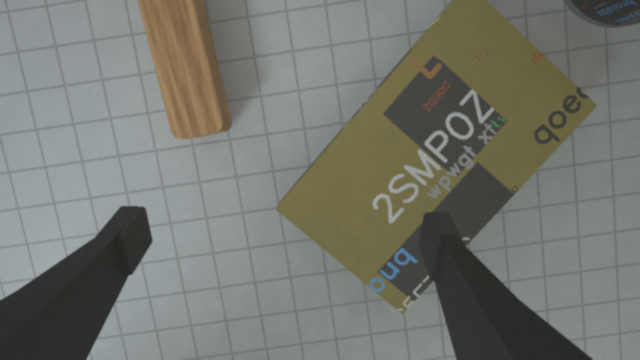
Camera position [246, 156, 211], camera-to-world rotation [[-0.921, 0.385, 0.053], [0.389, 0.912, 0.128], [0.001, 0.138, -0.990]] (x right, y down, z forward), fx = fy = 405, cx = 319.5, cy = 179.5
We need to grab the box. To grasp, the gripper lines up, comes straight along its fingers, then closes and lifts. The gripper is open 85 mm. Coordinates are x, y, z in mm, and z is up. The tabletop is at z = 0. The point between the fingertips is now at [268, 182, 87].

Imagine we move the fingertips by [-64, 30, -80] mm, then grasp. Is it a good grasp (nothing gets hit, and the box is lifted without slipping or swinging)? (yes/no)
no

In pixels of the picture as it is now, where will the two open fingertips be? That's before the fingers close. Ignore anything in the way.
[354, 191] and [521, 194]

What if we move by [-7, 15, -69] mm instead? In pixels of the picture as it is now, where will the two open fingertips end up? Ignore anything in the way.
[235, 211] and [410, 214]

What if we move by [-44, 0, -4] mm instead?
[280, 168] and [548, 173]

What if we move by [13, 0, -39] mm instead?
[160, 213] and [366, 217]

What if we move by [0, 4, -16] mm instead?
[173, 222] and [413, 227]

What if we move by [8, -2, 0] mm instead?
[124, 227] and [395, 233]

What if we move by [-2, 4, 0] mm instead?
[160, 232] and [430, 237]

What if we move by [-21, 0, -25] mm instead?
[229, 186] and [457, 191]

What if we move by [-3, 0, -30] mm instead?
[188, 202] and [407, 207]
